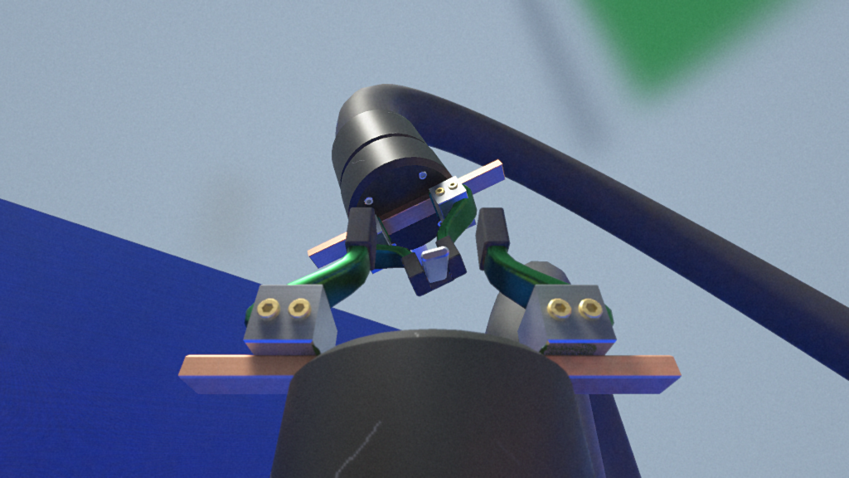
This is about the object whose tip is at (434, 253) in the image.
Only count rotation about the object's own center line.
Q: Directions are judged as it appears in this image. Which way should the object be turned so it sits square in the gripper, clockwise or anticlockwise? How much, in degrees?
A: 11° anticlockwise
